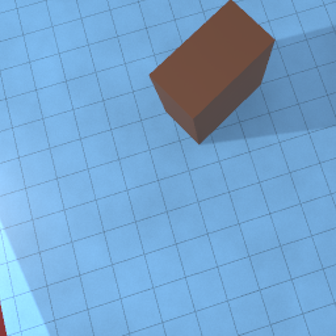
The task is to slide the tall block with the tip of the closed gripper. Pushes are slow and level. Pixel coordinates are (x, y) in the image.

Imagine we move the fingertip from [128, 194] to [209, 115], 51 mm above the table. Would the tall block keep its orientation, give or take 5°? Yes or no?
No
